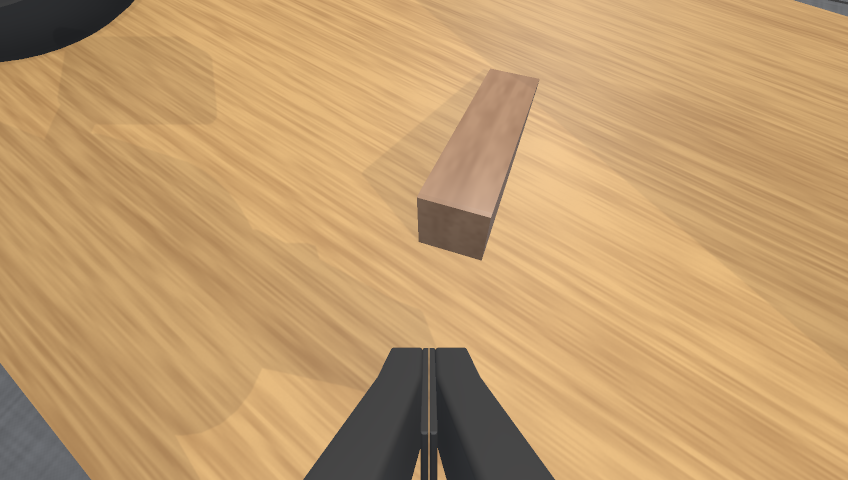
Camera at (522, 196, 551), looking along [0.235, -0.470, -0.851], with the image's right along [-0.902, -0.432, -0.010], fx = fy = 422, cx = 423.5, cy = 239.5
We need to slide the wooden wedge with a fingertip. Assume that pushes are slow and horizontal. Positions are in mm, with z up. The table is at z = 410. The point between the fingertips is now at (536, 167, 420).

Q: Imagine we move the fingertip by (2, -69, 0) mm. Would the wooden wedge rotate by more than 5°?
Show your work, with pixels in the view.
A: The push goes from (428, 378) to (500, 208).
In the view, it goes mostly up.
The center of mass is at (479, 161).
The push's line passes right of the center of mass.
Pushing up, right of the center of mass, turns it counterclockwise.
Answer: Yes

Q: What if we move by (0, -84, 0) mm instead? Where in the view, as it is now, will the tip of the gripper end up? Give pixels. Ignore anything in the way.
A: (518, 184)
